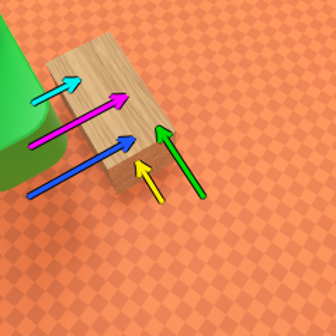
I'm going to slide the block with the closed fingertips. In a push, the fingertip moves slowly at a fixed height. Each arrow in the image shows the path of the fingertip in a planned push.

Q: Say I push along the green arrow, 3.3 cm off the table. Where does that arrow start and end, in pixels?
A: From (203, 196) to (158, 128)

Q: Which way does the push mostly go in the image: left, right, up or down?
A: up

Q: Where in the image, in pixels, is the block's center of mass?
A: (113, 115)

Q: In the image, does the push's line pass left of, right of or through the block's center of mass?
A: Right of it

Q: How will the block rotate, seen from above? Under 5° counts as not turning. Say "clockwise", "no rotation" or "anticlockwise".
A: anticlockwise
